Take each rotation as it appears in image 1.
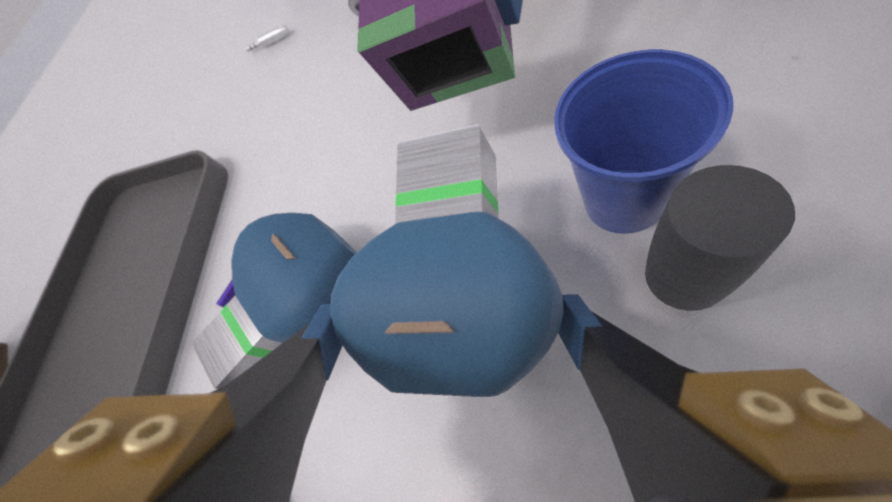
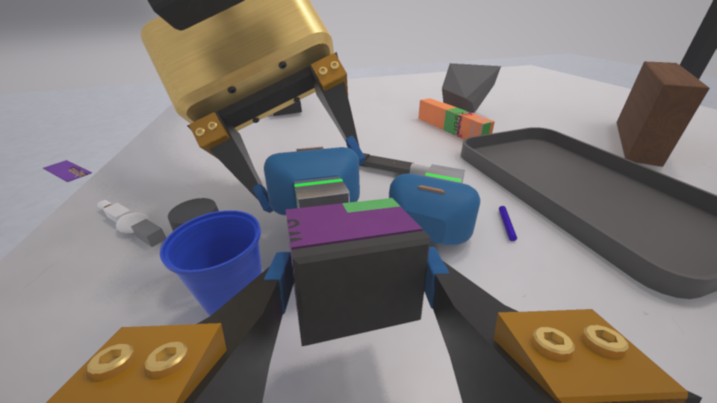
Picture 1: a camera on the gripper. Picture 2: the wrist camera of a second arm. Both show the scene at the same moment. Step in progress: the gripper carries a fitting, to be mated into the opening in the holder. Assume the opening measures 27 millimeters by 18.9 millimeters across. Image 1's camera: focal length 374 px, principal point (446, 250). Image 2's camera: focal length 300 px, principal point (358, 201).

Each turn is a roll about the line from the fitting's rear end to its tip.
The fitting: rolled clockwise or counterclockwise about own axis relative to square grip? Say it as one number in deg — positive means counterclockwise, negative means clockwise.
+22
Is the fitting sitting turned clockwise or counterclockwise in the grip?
counterclockwise
